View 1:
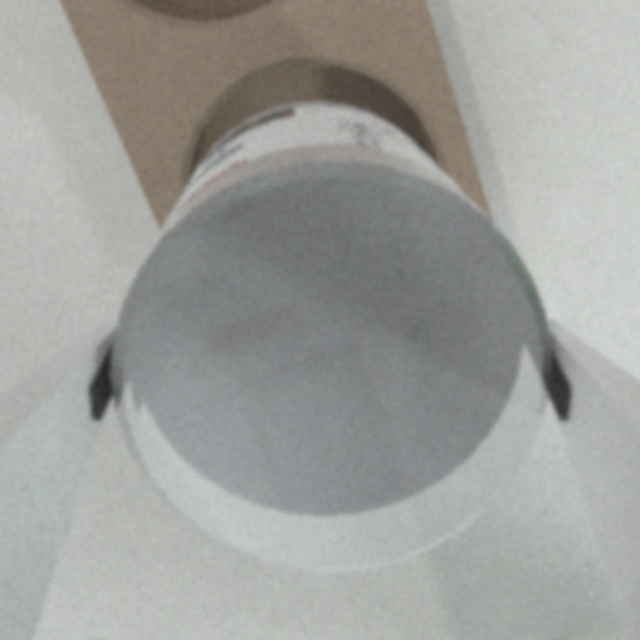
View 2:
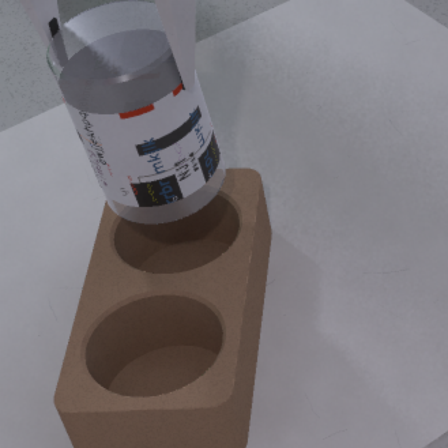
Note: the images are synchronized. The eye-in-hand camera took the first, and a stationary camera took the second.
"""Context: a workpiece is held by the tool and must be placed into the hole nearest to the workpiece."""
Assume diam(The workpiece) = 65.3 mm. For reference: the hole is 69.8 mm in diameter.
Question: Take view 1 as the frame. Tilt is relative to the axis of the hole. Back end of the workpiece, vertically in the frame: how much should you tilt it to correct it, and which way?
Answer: 4°, down

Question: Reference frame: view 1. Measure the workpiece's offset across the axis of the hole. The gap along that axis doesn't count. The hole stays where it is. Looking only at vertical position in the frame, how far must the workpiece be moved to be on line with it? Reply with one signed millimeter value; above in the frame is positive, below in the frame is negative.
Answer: +2.5 mm

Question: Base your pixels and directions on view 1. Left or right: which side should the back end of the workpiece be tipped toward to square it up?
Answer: Left

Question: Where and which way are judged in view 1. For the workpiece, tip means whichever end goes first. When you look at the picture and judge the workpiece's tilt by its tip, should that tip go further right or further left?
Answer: The tip should go further right.
